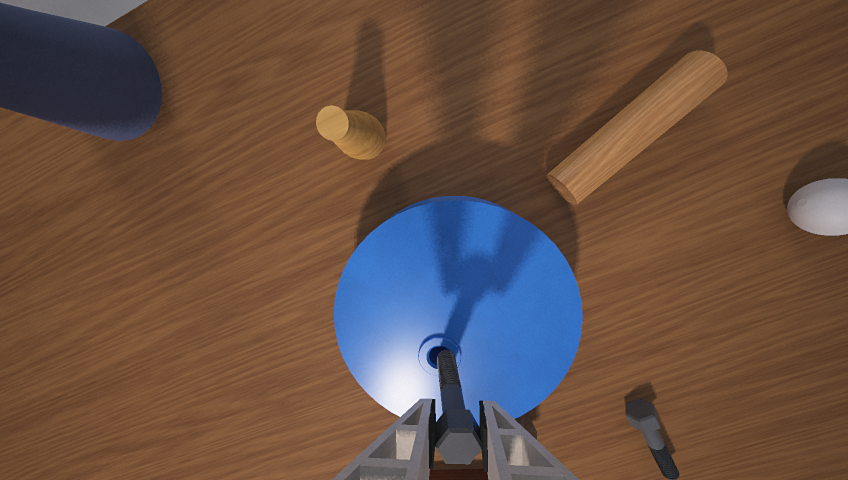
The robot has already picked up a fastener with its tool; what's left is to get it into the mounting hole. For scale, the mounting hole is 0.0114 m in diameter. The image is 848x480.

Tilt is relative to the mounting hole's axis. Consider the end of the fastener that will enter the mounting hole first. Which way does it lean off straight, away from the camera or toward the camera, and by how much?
Toward the camera, 2°
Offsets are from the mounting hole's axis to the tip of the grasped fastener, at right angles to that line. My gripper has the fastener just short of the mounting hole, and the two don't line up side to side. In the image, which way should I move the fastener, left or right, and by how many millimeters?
Left, 3.4 mm
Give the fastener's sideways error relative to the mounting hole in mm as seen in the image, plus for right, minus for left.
+3.4 mm
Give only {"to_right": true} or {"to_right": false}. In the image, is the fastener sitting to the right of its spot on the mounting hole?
{"to_right": true}
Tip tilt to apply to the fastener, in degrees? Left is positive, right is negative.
-5°
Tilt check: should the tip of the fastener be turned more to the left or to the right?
right
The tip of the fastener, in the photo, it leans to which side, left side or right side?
left
